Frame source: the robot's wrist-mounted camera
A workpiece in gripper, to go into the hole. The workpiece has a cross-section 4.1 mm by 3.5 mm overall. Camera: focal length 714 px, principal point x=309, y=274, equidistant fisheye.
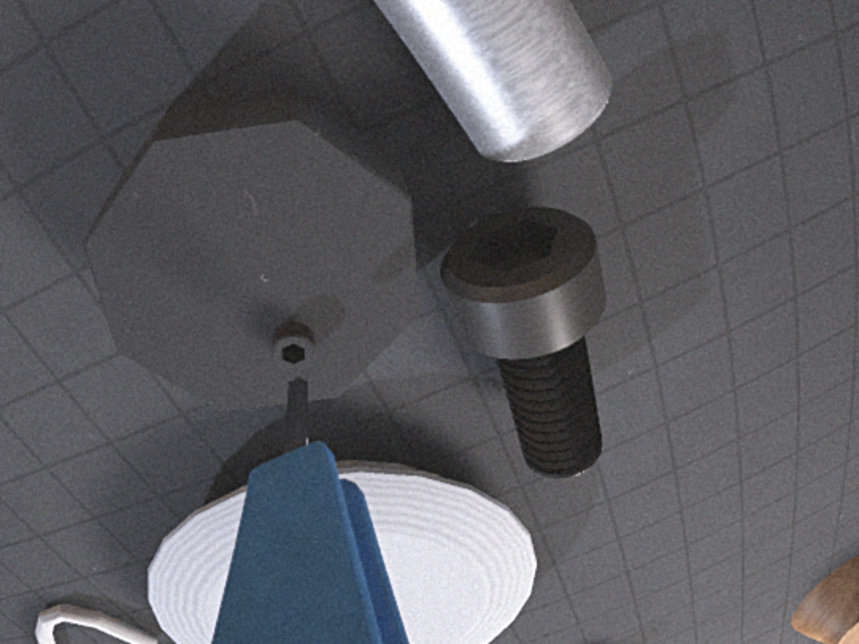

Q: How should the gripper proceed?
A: Swing the workpiece's tail end 10° further from the camera, pivoting on its leading end. Shift the workpiece 0.8 mm to the left and 2.2 mm nearer to the camera. Then push it straight in.
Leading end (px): x=298, y=386
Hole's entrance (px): x=293, y=353
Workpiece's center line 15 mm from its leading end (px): x=296, y=431
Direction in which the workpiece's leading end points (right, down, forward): [0.00, -0.34, 0.94]
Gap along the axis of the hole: 6.8 mm
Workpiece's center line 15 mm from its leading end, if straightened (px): x=300, y=443
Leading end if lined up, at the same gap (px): x=293, y=376
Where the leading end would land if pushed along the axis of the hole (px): x=297, y=363
